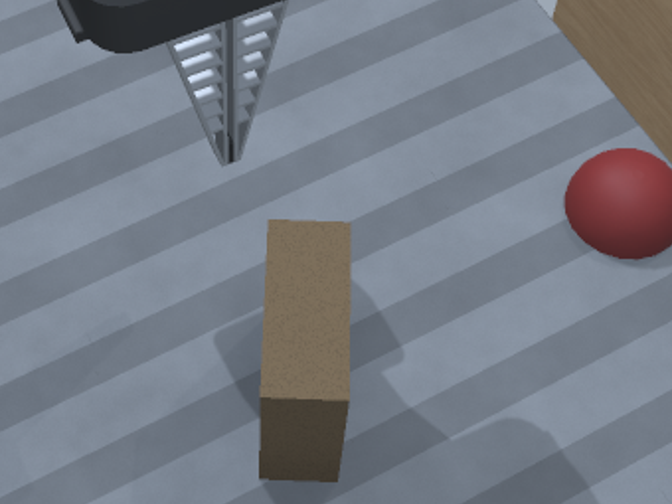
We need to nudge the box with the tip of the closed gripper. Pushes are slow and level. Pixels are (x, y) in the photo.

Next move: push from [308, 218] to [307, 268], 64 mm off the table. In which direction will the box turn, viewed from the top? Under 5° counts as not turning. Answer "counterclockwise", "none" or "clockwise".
none
